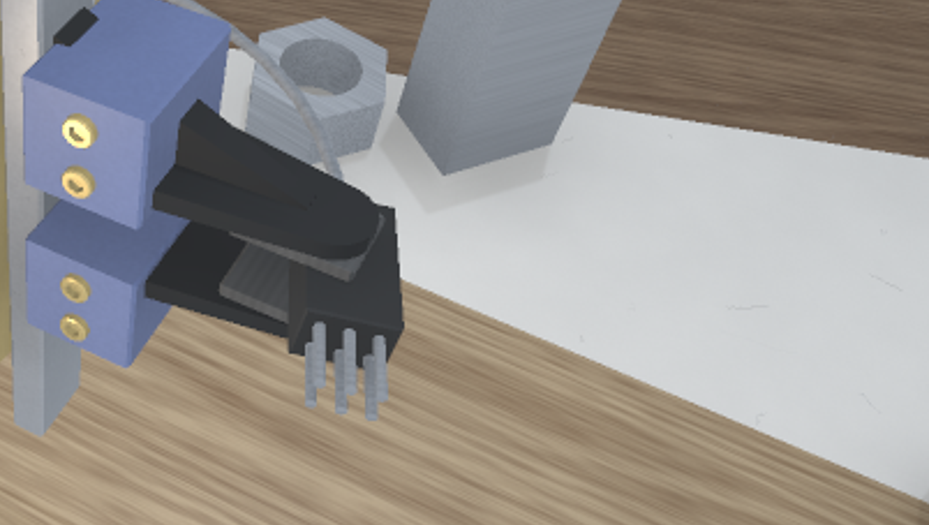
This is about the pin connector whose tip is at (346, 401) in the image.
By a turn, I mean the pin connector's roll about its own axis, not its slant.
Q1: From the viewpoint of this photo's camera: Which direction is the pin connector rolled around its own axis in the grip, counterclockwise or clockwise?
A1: clockwise
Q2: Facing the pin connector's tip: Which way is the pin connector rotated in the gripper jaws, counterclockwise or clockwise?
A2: clockwise
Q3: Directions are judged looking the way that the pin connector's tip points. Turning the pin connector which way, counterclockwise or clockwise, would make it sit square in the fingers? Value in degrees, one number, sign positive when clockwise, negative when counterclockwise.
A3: 7
